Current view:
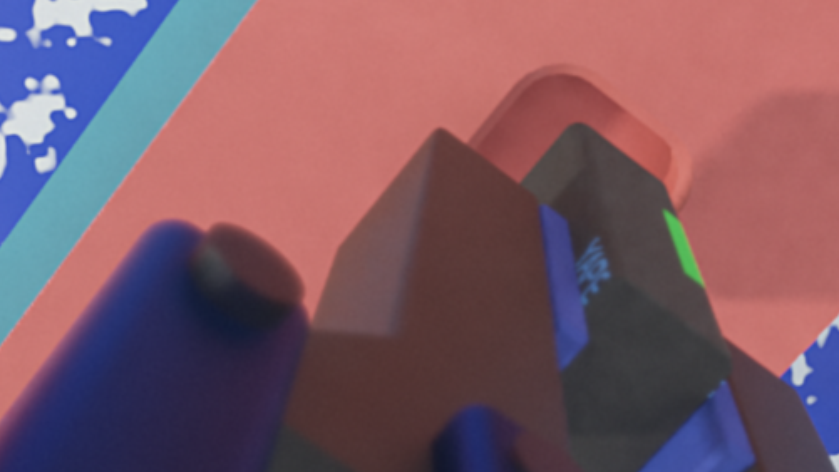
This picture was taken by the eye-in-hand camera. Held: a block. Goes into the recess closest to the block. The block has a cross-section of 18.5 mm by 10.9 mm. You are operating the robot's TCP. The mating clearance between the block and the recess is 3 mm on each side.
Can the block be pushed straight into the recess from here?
Yes. It's lined up and straight, so guide it straight in.
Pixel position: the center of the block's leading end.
(556, 232)
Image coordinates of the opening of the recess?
(541, 215)
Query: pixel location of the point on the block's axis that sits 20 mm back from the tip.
(572, 331)
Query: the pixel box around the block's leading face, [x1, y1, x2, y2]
[441, 114, 674, 343]
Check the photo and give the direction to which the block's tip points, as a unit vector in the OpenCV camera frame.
[0.02, -0.35, 0.94]
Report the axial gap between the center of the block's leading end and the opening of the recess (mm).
7.7 mm
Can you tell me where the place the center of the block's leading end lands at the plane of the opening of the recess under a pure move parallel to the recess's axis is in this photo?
(552, 202)
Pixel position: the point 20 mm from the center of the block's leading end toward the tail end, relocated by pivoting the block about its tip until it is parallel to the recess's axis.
(569, 329)
